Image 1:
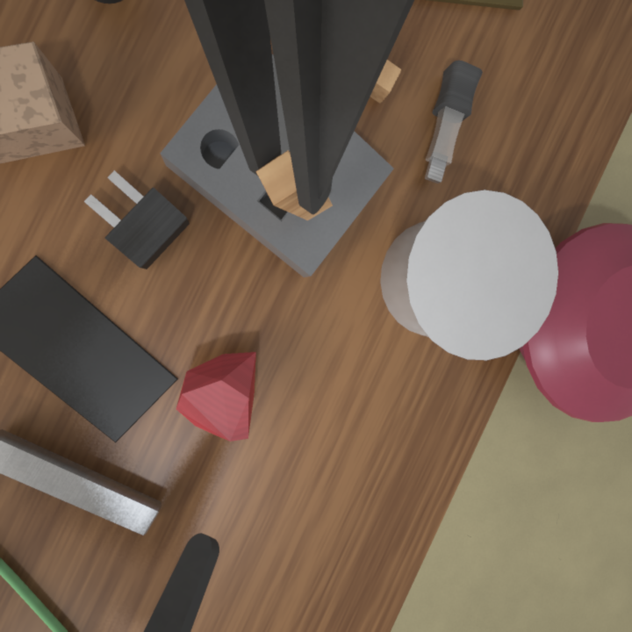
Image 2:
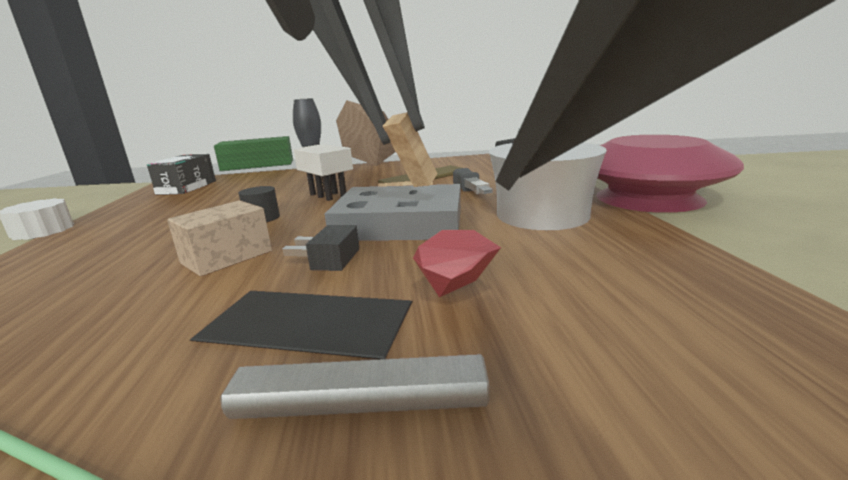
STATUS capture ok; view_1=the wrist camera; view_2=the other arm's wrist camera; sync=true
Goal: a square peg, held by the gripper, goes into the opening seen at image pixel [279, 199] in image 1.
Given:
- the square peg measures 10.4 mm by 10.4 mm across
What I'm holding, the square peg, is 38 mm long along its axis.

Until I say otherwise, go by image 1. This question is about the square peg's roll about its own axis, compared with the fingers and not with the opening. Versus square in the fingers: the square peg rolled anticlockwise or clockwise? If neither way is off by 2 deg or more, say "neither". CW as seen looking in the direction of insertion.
clockwise
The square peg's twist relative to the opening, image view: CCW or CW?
CW
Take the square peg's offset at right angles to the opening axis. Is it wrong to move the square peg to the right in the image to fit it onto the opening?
Yes
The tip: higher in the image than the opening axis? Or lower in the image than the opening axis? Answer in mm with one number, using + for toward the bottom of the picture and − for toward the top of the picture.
2.2
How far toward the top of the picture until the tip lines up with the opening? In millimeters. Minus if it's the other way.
2.2
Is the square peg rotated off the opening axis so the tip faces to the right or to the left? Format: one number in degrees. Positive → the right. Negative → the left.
25
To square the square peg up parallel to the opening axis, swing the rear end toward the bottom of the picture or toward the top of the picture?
up
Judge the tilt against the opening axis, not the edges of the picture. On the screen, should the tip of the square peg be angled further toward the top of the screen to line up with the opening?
No
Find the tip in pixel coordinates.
(313, 200)
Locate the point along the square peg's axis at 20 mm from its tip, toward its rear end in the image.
(298, 190)
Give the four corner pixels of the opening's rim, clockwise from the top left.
(276, 178), (298, 197), (281, 219), (259, 200)
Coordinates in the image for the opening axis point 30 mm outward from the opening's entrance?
(291, 178)
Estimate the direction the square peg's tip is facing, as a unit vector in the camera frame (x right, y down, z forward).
[0.24, -0.13, 0.96]
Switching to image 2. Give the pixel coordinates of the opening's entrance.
(407, 203)
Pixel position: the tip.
(425, 180)
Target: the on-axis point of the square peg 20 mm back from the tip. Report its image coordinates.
(410, 149)
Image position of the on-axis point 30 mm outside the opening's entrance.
(403, 147)
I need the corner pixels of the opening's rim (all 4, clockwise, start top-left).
(399, 200), (418, 200), (416, 206), (396, 206)
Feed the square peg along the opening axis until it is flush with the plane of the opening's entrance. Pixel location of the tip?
(426, 200)
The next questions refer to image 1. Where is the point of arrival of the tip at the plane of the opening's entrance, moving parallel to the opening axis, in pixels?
(307, 206)
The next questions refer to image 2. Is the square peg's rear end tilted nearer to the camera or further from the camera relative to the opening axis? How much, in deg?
16 deg nearer
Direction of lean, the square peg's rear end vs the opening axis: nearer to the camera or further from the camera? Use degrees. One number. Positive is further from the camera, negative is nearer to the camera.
-16
